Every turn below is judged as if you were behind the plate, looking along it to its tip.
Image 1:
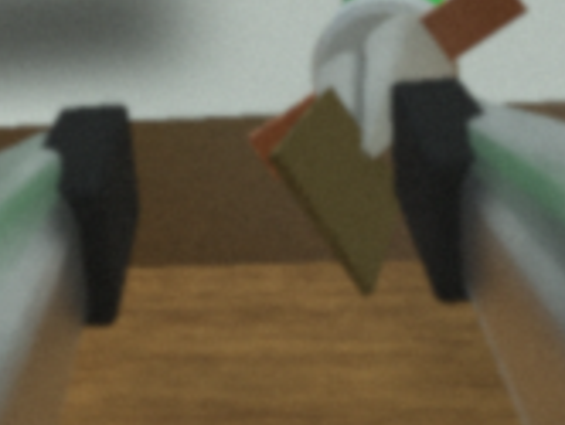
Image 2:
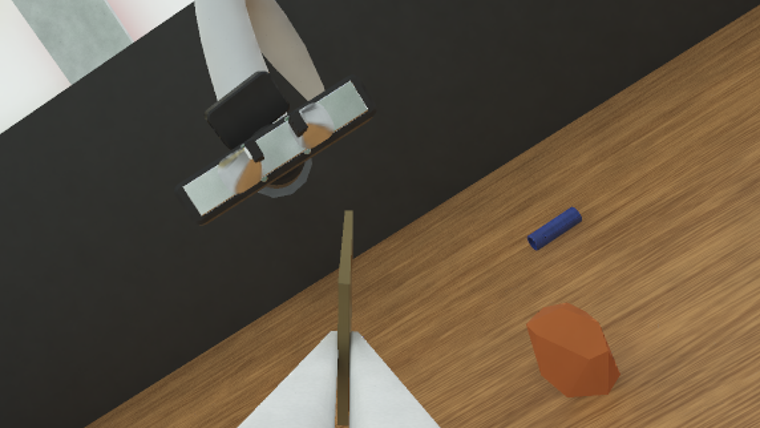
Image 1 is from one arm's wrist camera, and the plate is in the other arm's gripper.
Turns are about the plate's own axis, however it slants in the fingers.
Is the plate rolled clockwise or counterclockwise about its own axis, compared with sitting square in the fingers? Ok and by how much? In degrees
1° counterclockwise

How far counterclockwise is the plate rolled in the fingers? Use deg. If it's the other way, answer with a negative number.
+1
